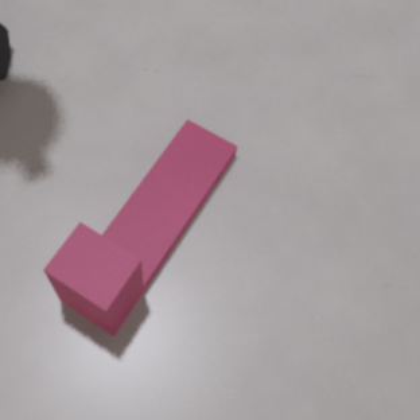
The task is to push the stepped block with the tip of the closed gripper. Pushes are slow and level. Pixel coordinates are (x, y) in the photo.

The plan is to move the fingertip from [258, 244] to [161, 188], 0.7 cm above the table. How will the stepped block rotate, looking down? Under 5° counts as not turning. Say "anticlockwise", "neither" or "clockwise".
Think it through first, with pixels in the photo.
In the photo, it goes mostly left.
The center of mass is at [130, 244]. Projected to the push's height, it's at [130, 251].
The push's line passes above the center of mass.
Pushing left, above the center of mass, turns it counterclockwise.
Answer: anticlockwise
